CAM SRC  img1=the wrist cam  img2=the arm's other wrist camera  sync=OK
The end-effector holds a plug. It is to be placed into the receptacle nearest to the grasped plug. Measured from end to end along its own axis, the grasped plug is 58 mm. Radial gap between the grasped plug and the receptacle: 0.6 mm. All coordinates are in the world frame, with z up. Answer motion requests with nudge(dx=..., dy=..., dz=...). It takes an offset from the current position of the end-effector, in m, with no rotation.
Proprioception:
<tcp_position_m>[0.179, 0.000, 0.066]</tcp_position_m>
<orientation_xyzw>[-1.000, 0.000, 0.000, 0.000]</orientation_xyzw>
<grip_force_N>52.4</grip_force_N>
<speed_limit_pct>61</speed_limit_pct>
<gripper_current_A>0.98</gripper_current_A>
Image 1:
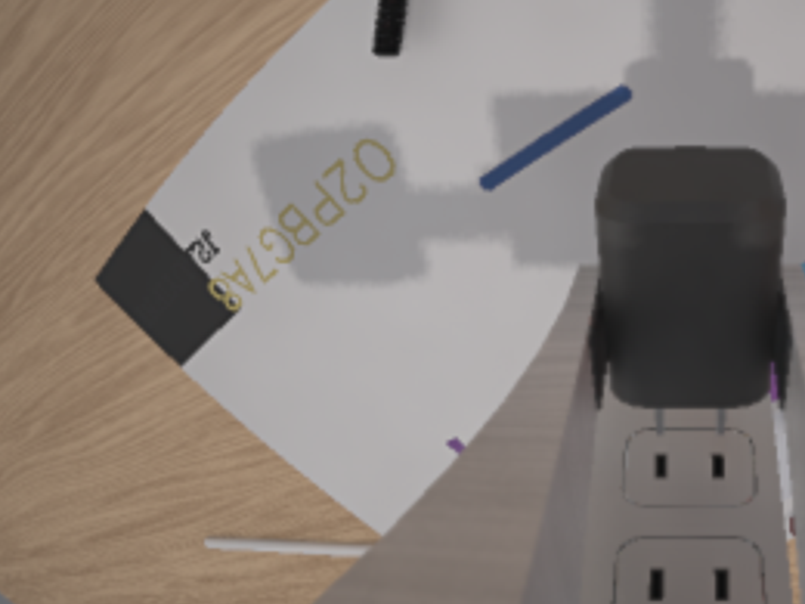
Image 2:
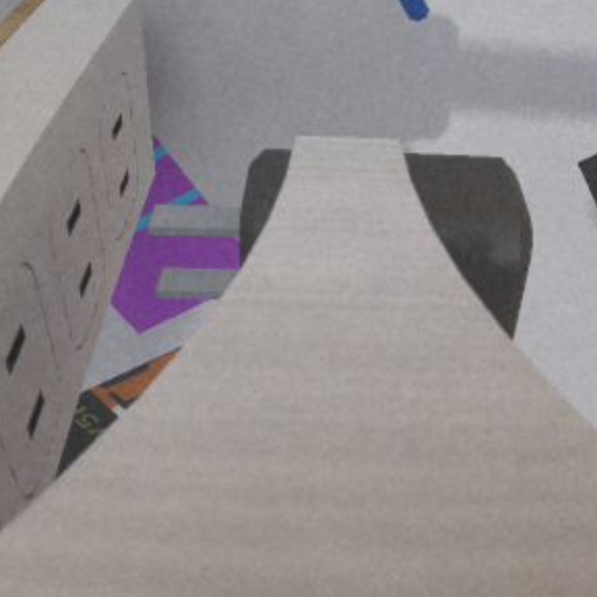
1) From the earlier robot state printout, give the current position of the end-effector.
[0.179, 0.000, 0.066]
